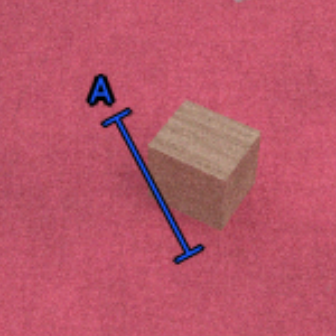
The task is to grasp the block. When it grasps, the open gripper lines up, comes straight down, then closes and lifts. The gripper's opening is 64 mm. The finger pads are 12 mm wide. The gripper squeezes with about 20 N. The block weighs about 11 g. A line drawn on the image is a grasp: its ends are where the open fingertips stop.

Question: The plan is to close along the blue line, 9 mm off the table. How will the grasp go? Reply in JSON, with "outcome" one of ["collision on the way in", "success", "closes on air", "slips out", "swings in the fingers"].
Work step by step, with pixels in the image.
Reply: Open fingertips: (116, 117) and (188, 254)
Way in: clear.
The fingers overlap it by 16 mm from their tips.
They meet a corner or a slope.
That's too steep for friction to hold.
Answer: {"outcome": "slips out"}
